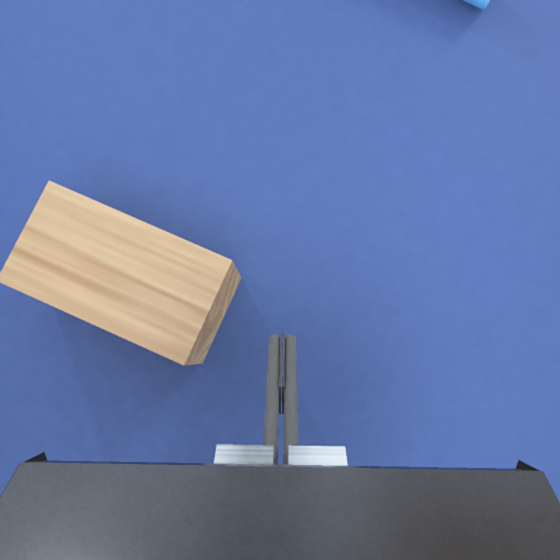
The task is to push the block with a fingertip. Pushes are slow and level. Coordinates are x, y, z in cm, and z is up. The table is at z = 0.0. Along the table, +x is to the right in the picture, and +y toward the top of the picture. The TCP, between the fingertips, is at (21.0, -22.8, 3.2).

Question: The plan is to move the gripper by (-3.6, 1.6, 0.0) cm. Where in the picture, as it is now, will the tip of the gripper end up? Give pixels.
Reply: (177, 300)

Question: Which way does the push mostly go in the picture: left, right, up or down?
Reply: left

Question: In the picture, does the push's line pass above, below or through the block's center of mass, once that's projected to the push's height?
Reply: Through it

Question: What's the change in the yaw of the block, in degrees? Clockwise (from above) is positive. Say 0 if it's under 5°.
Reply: 0

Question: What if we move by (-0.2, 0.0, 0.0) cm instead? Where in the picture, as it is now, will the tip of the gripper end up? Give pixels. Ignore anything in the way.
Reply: (277, 346)

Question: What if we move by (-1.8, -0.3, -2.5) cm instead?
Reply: (235, 356)

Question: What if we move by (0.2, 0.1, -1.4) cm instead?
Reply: (287, 345)

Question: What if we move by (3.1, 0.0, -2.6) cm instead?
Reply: (361, 347)
